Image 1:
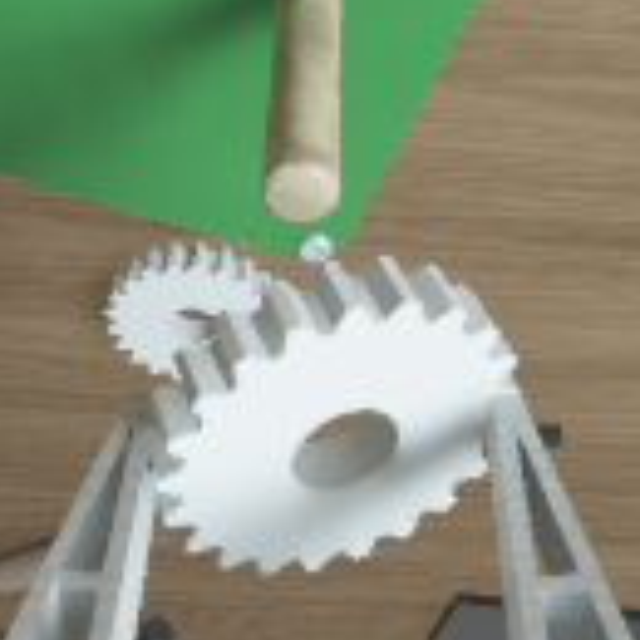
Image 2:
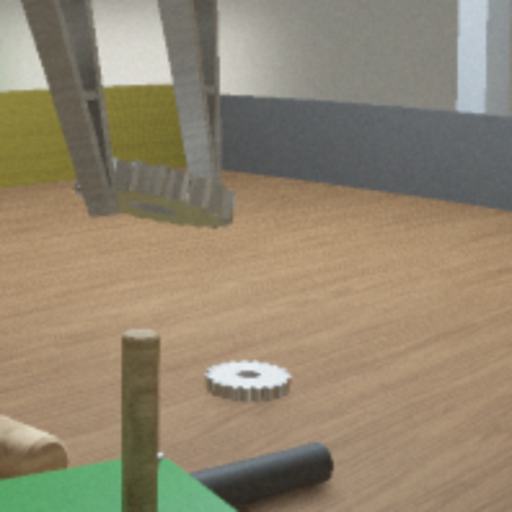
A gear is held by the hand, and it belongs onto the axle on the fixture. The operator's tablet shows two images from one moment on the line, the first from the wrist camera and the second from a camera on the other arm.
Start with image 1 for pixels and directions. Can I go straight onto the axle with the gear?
Not yet. Swing the gear's rear end 21° left and 5° away from the camera, pivoting on its leading end. Shift the gear 3.5 mm left and 0.9 mm towards the camera. Then push it straight on.
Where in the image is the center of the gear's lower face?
(321, 404)
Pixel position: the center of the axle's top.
(299, 197)
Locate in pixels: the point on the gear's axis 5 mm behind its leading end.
(337, 435)
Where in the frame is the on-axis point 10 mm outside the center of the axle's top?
(296, 251)
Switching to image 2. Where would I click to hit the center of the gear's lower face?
(152, 208)
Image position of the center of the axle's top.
(140, 333)
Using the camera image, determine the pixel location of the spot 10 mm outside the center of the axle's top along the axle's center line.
(140, 297)
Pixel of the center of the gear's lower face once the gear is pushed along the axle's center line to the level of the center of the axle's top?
(152, 331)
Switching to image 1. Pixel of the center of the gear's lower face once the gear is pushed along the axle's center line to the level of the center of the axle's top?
(326, 203)
